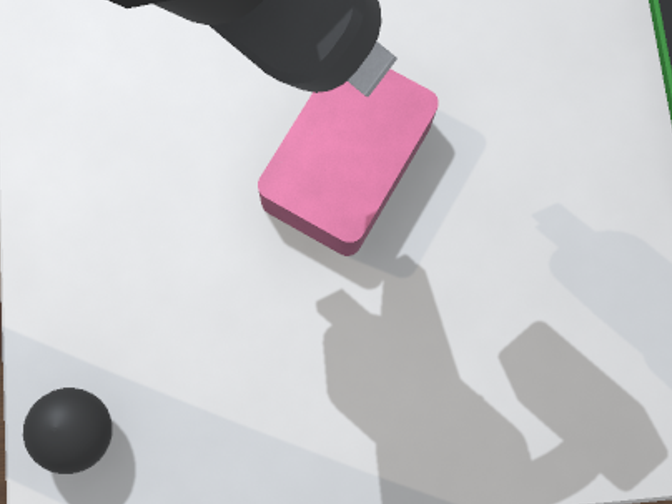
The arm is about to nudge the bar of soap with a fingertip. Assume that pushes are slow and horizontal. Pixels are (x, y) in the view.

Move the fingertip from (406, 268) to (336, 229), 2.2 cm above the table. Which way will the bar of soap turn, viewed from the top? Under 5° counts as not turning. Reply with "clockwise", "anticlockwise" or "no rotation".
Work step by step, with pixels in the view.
In the view, it goes mostly left.
The center of mass is at (347, 153). Projected to the push's height, it's at (348, 146).
The push's line passes below the center of mass.
Pushing left, below the center of mass, turns it clockwise.
Answer: clockwise
